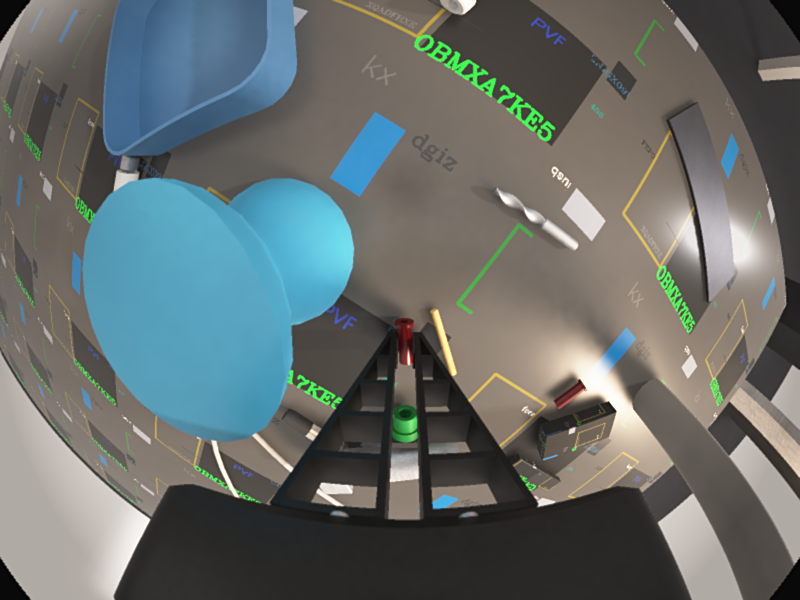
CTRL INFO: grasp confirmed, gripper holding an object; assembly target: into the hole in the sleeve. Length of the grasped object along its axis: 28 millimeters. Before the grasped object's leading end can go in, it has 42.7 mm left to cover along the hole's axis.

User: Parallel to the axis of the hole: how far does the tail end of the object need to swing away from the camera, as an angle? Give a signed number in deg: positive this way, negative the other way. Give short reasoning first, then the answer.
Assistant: Tip at (406, 361)
20 mm back along its center line: (404, 333)
If it were straight, that would be at (405, 333)
The difference has a component of 0.6 px away from the camera
At about 0.76 px/mm, that's 0.6 / 0.76 = 0.8 mm
Its tail end leans asin(0.8 / 20) = 2° that way, so its tip points toward the camera
Answer: -2
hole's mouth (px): (405, 412)
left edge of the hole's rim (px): (398, 412)
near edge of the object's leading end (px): (406, 365)
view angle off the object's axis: 59°
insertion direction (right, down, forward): [0.03, 0.93, 0.36]
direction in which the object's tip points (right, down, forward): [0.05, 0.95, 0.32]
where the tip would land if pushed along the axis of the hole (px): (407, 410)
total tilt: 3°
